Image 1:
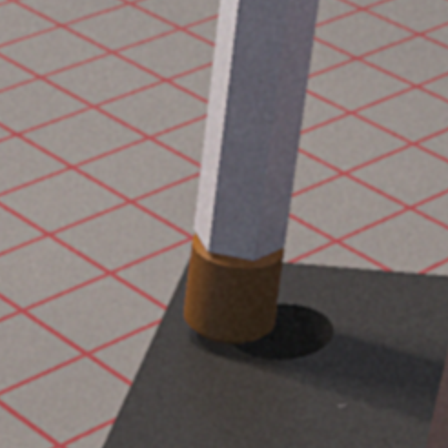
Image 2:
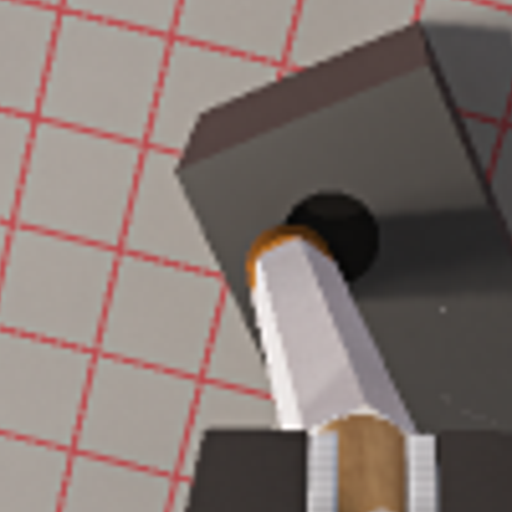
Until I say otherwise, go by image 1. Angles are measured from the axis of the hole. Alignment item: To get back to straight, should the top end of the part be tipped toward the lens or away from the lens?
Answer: The top end should be tipped 2° toward the lens.

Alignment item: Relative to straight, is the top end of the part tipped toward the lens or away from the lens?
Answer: The top end is tipped 2° away from the lens.

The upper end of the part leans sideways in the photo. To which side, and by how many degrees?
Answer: Right, 8°

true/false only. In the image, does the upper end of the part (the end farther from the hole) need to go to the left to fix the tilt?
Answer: true

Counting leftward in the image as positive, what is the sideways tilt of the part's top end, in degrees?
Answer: -8°

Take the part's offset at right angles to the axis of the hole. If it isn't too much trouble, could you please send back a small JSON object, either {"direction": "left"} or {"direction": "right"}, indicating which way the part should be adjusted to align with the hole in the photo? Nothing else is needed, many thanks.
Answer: {"direction": "right"}

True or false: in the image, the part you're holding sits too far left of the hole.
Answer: True

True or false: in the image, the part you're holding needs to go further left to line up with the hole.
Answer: False
